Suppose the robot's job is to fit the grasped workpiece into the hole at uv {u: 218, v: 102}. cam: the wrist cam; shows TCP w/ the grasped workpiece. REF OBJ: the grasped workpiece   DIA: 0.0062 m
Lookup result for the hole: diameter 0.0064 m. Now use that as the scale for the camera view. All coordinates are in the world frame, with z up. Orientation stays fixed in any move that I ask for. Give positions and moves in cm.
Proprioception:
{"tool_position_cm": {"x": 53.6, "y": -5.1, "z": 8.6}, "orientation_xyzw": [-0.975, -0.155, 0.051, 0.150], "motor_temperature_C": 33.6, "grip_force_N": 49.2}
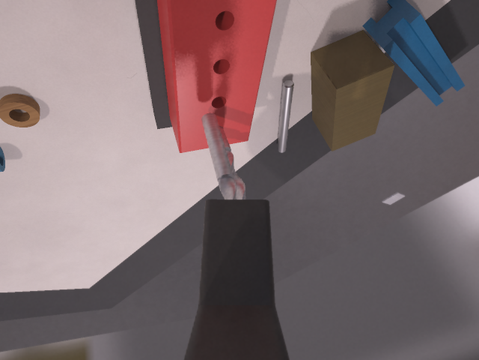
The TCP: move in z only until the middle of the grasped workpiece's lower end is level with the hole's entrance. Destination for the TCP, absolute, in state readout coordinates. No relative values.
{"x": 53.6, "y": -5.1, "z": 8.0}

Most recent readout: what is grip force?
49.2 N
